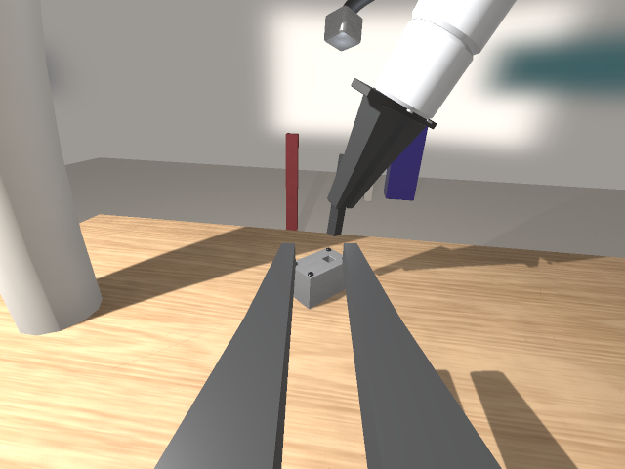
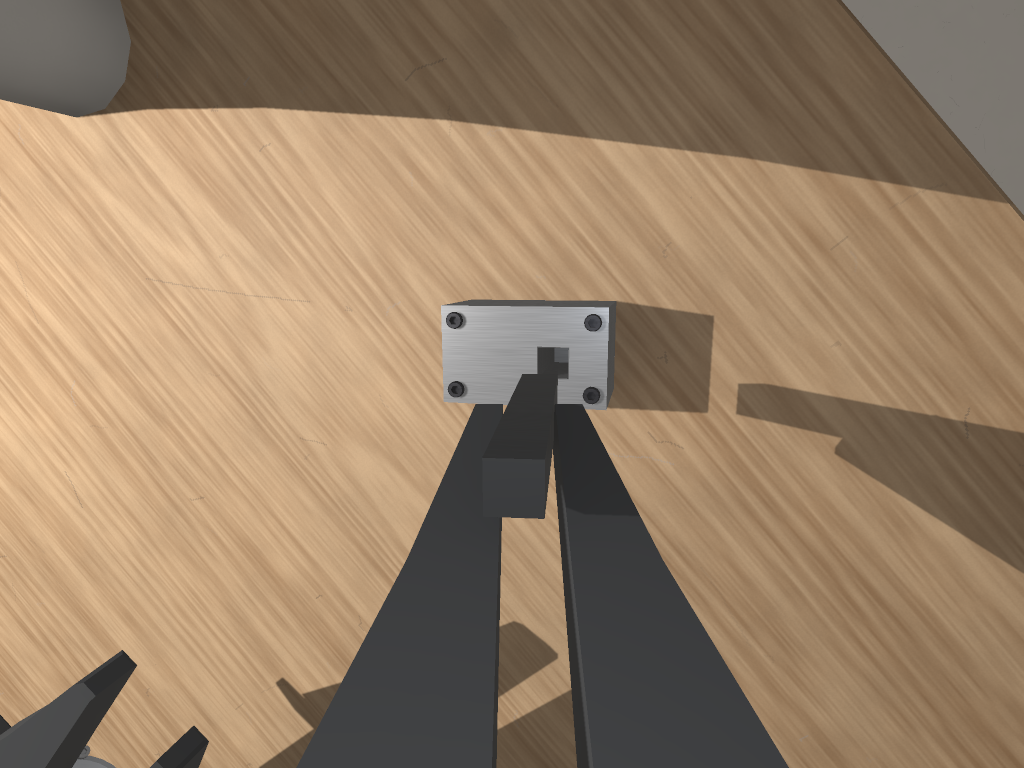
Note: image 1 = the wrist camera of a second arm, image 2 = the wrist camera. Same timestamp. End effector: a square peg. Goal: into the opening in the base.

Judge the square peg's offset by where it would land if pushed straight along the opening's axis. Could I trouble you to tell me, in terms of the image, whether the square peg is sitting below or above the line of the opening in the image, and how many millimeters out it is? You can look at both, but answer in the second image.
Below, 3.8 mm

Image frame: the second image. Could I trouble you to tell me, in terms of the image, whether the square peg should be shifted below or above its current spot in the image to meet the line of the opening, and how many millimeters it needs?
Above, 3.8 mm

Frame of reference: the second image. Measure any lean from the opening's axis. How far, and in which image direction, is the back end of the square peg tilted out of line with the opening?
8° to the right

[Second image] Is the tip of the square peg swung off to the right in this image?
No.

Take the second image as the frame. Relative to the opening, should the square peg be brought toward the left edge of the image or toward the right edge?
It should be brought toward the left edge.

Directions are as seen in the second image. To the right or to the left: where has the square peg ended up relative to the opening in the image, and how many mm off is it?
To the right, 1.4 mm

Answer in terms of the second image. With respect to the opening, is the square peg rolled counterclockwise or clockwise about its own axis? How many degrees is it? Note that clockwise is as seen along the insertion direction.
0 degrees

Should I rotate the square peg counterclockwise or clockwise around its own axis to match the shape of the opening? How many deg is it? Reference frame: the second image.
0 degrees
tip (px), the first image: [333, 233]
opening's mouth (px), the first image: [328, 259]
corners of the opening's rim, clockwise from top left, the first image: [321, 258], [328, 255], [335, 259], [328, 262]
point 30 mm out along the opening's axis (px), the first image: [330, 235]
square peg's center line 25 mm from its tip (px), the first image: [337, 212]
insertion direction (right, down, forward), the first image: [-0.03, 0.90, 0.43]
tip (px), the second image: [540, 391]
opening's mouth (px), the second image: [553, 363]
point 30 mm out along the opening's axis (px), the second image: [537, 377]
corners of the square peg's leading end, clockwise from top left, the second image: [522, 373], [557, 374], [557, 408], [522, 408]
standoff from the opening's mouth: 32.9 mm
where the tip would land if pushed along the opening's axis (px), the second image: [556, 373]
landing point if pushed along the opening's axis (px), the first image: [331, 259]
